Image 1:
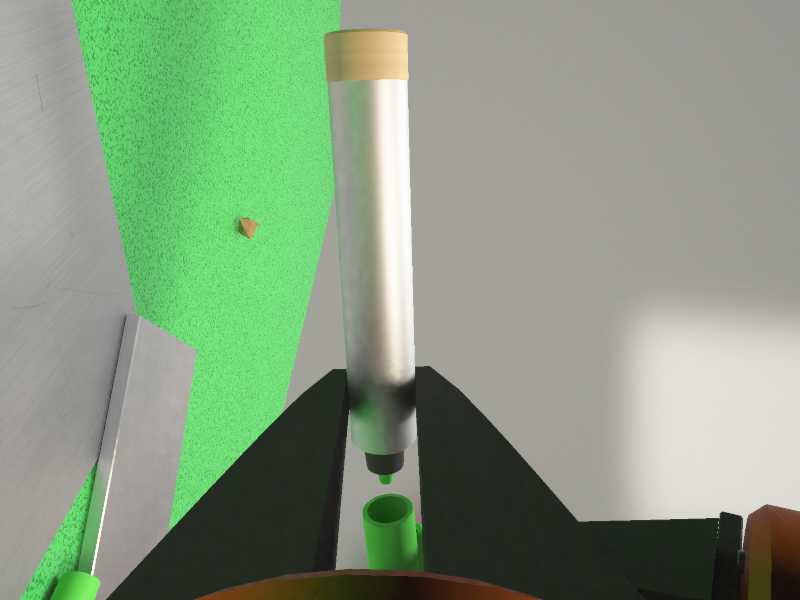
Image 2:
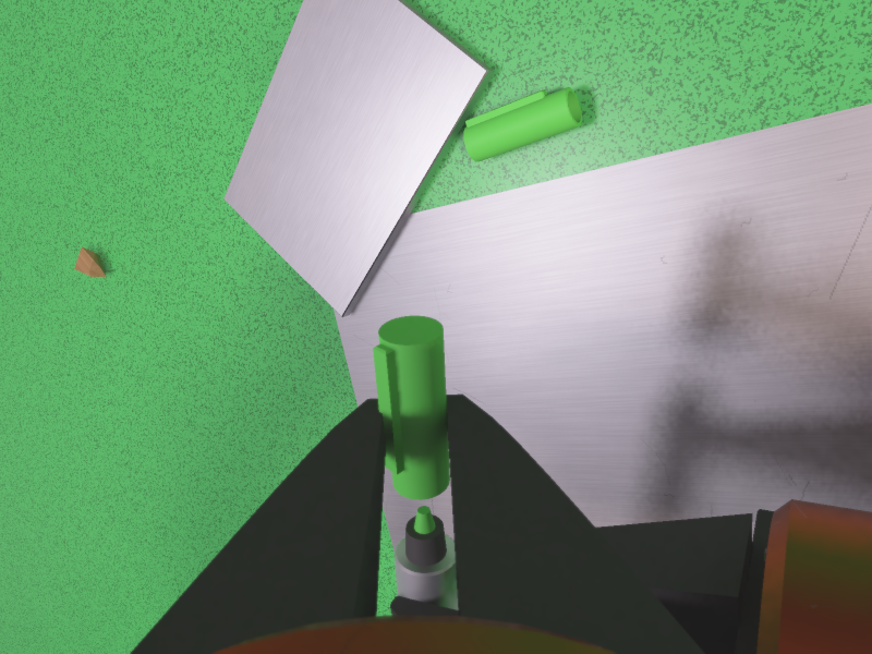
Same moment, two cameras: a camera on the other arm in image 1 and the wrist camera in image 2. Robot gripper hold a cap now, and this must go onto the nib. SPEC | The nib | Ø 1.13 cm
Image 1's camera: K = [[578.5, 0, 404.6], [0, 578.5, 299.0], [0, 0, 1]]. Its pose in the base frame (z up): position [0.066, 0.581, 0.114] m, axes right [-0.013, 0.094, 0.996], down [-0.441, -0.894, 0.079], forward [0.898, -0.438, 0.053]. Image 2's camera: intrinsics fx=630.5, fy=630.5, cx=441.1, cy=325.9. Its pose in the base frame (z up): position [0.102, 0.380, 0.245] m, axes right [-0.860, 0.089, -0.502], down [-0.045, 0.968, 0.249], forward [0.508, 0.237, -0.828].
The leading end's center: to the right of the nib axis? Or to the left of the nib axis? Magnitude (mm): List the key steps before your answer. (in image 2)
Leading end at x=421, y=480, nib at x=423, y=510
Gap along the axis ≈ 9.5 mm
Pushed straight on, it lands at x=423, y=510
Its miss has a component of 0.5 px to the left
Scale that way ≈ 3.79 px/mm
Offset = 0.5 / 3.79 = 0.1 mm
=> 0.1 mm left
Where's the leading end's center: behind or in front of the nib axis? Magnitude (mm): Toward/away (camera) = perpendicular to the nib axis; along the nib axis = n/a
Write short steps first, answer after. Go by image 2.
Image 2: leading end at x=421, y=480, nib at x=423, y=510
Image 1: leading end at x=387, y=509, nib at x=385, y=480
Let g be the gap along the axis, d the offset away from image 2's camera, and s the offset to the right in image 2
s ≈ -0.1 mm
In image 2 it looks 7.2 mm out along the axis: 0.77 g + 0.64 d = 7.2
In image 1 it looks 7.6 mm out along the axis: 0.81 g - 0.34 d + 0.48 s = 7.6
Solving: g = 9.4 mm, d = -0.1 mm
=> 0.1 mm in front
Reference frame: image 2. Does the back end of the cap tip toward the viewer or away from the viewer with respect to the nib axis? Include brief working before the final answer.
If it were straight, the cap would be seen about 53° from end-on
It's seen about 50° from end-on
Its back end leans 53 - 50 = 3° toward the viewer, so its leading end points away from the viewer
=> Toward
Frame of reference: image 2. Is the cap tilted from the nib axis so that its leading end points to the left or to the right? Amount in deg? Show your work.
Leading end at x=421, y=480
30 mm back along its center line: x=414, y=381
If it were straight, that would be at x=415, y=378
The difference has a component of 1.1 px to the left
At about 4.21 px/mm, that's 1.1 / 4.21 = 0.3 mm
Its back end leans asin(0.3 / 30) = 1° that way, so its leading end points to the right
=> 1° right
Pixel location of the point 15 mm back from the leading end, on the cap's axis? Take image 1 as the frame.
x=392, y=552
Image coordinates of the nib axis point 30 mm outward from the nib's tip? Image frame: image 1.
x=389, y=567
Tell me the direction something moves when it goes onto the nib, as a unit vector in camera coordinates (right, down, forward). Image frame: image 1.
[-0.03, -0.95, -0.32]
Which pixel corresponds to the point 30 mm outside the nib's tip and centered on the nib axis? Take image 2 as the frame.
x=417, y=412
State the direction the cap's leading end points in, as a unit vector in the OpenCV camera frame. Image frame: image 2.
[0.04, 0.89, 0.45]
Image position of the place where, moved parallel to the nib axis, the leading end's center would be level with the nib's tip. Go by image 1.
x=386, y=480
